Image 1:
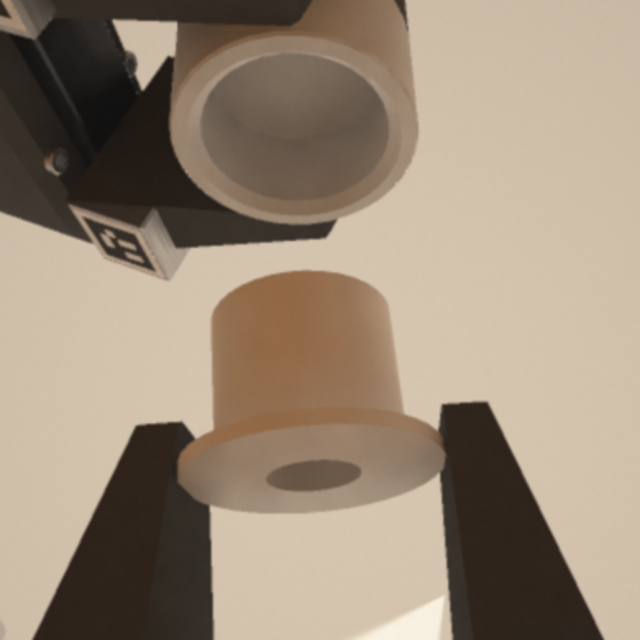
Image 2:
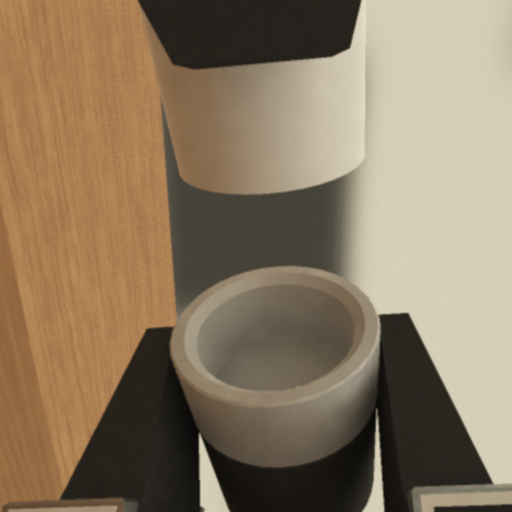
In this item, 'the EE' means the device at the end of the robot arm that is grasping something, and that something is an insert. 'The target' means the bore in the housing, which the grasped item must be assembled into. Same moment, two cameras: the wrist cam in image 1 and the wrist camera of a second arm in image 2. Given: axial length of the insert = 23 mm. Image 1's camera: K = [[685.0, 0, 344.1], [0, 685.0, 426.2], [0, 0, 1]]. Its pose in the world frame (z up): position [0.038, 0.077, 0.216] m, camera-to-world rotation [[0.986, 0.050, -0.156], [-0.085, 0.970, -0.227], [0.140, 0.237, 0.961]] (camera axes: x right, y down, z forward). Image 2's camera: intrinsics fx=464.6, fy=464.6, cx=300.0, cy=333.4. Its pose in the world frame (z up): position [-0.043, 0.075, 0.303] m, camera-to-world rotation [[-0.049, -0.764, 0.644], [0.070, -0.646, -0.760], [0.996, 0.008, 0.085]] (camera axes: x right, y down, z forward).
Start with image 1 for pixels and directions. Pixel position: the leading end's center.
(301, 323)
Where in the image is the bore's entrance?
(295, 145)
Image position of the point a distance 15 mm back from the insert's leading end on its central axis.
(309, 422)
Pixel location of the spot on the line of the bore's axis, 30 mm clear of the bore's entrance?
(298, 314)
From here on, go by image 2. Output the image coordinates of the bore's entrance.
(274, 323)
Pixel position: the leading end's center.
(271, 158)
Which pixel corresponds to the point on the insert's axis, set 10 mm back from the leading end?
(262, 75)
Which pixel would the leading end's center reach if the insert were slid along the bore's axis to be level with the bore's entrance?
(292, 322)
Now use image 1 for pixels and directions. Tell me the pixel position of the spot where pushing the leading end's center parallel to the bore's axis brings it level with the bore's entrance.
(298, 160)
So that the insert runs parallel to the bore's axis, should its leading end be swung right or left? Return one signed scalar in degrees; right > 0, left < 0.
3
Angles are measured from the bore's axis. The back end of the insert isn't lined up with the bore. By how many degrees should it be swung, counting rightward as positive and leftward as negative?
-3°
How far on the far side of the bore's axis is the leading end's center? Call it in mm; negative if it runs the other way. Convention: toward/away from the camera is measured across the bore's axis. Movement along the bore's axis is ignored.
3.2
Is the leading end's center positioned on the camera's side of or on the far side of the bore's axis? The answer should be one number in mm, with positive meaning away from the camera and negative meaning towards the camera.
3.2
